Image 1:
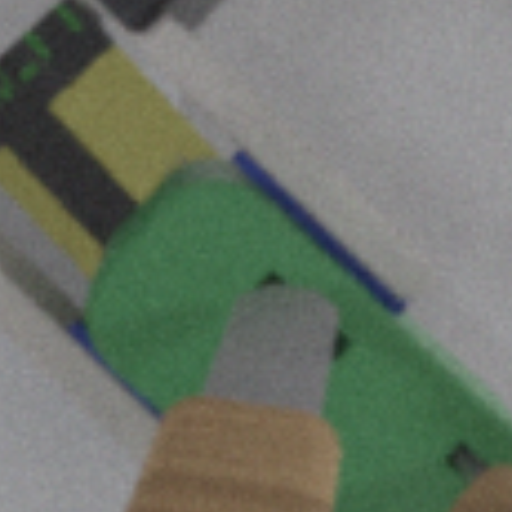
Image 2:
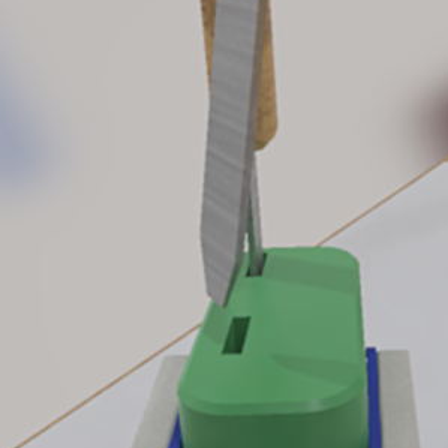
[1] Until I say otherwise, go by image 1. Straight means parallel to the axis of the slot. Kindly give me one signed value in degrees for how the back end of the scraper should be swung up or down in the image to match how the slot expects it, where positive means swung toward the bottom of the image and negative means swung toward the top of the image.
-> -7°
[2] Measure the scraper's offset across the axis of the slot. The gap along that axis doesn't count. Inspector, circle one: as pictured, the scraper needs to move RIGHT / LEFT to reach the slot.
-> Right
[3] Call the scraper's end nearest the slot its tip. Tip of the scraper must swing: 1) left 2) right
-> 1
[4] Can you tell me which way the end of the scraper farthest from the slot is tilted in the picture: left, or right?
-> Left
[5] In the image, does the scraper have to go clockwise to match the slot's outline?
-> Yes.
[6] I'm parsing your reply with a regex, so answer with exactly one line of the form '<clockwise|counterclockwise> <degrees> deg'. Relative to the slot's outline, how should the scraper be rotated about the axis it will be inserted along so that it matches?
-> clockwise 35 deg
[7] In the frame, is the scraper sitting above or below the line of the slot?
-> Above
